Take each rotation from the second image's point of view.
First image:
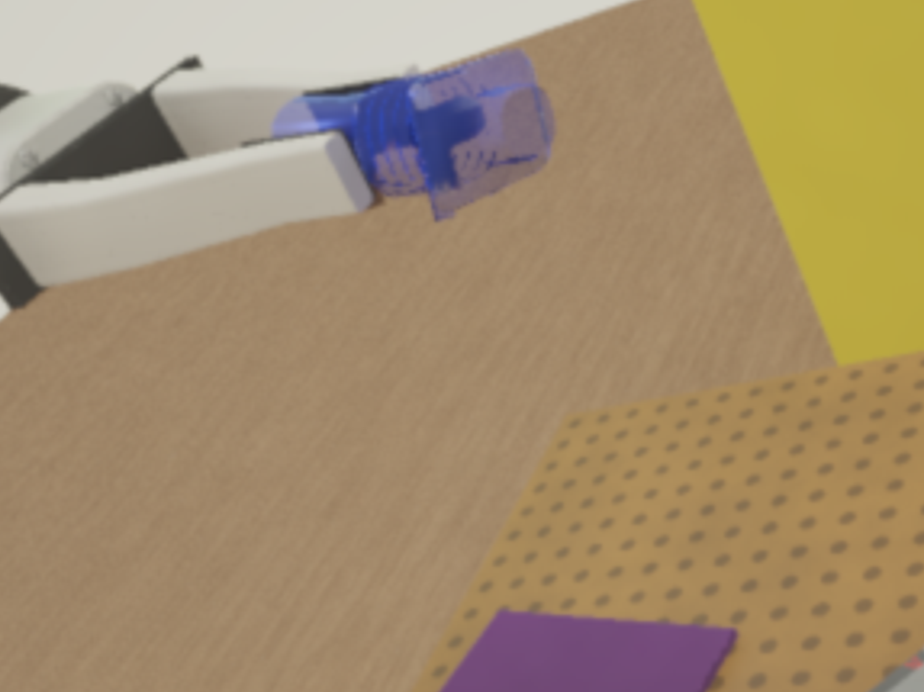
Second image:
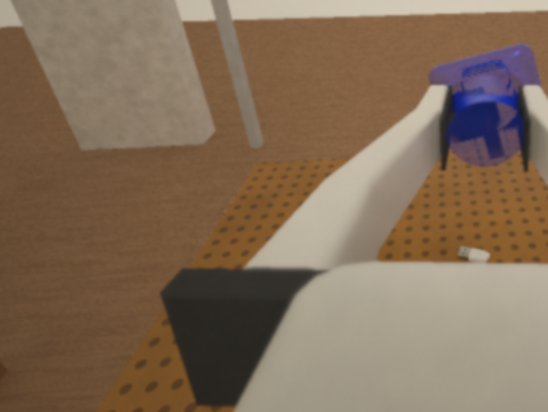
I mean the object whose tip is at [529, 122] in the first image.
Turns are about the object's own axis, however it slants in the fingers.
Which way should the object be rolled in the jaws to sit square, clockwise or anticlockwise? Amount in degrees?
clockwise, 15 deg
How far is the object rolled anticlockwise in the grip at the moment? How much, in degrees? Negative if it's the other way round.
15
